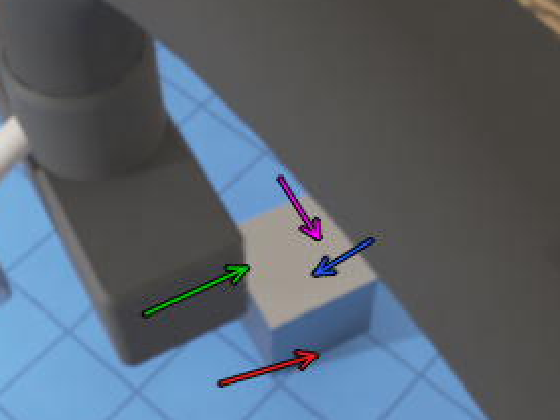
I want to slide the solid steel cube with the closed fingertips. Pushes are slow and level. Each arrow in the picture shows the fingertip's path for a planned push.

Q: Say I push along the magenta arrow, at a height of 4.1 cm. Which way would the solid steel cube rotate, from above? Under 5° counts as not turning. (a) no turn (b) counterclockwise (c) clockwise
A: c
